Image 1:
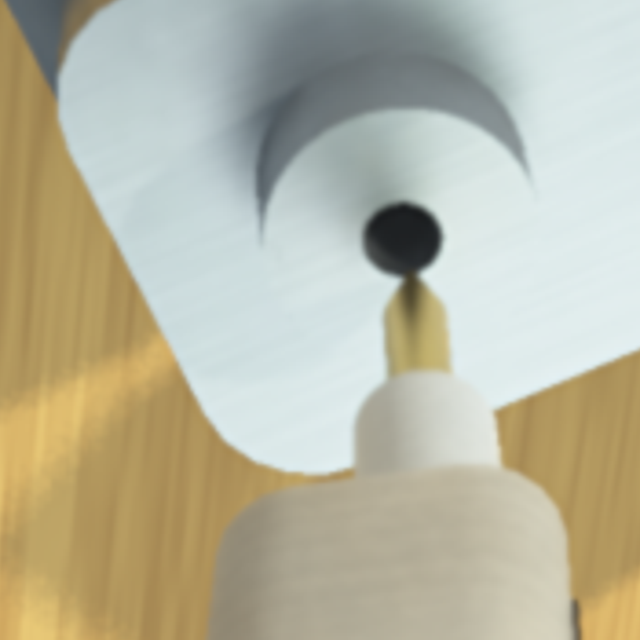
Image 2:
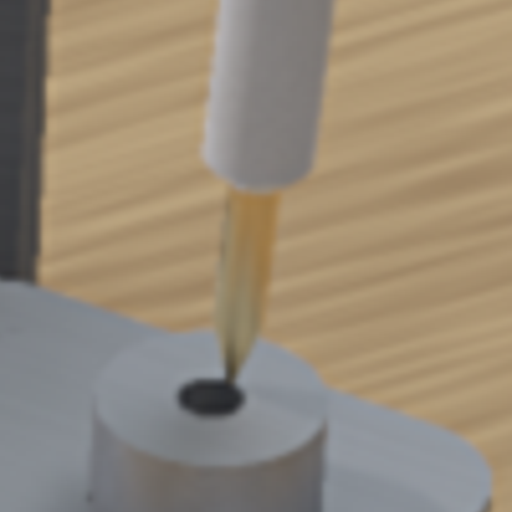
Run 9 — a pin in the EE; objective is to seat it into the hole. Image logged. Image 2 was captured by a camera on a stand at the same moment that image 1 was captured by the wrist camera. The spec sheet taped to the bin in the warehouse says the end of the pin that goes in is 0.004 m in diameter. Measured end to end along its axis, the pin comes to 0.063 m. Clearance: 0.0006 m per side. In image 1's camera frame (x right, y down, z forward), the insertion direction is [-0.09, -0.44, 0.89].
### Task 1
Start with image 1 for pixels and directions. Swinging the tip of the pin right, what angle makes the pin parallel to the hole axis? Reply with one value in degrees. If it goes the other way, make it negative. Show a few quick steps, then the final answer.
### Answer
Tip at x=411, y=274
20 mm back along its center line: x=423, y=425
If it were straight, that would be at x=437, y=414
The difference has a component of 15.1 px left
At about 17.15 px/mm, that's 15.1 / 17.15 = 0.9 mm
Its back end leans asin(0.9 / 20) = 3° that way, so its tip points right
Final answer: -3
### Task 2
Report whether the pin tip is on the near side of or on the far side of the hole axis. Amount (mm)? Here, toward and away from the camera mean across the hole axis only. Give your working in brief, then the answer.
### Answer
Image 1: tip at x=411, y=274, hole at x=402, y=239
Image 2: tip at x=231, y=382, hole at x=211, y=397
Let g be the gap along the axis, d the offset away from image 1's camera, and s the offset to the right in image 1
s ≈ 0.2 mm
In image 1 it looks 2.2 mm out along the axis: 0.41 g + 0.91 d = 2.2
In image 2 it looks 1.2 mm out along the axis: 0.81 g + 0.44 d + 0.38 s = 1.2
Solving: g = 0.1 mm, d = 2.4 mm
Final answer: 2.4 mm to the far side
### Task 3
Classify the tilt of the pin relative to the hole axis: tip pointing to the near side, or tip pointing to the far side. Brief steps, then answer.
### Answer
Tip at x=411, y=274
20 mm back along its center line: x=423, y=425
If it were straight, that would be at x=437, y=414
The difference has a component of 8.4 px to the far side
At about 15.3 px/mm, that's 8.4 / 15.3 = 0.5 mm
Its back end leans asin(0.5 / 20) = 1° that way, so its tip points to the near side
Final answer: Near side
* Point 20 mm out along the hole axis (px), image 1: x=427, y=377
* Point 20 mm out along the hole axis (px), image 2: x=223, y=179
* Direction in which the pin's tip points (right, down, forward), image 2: [0.01, 0.80, 0.60]
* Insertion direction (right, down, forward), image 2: [0.06, 0.81, 0.59]
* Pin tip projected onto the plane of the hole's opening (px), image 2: x=230, y=384
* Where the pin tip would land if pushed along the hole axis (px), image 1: x=411, y=273
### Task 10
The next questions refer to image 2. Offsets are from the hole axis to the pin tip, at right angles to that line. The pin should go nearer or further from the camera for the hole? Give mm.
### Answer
Nearer, 1.9 mm.
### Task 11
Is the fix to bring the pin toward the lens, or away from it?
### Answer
Toward the lens, 1.9 mm.
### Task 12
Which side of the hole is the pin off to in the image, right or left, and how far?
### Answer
Right, 1.4 mm
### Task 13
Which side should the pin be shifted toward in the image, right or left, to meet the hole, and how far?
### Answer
Left, 1.4 mm
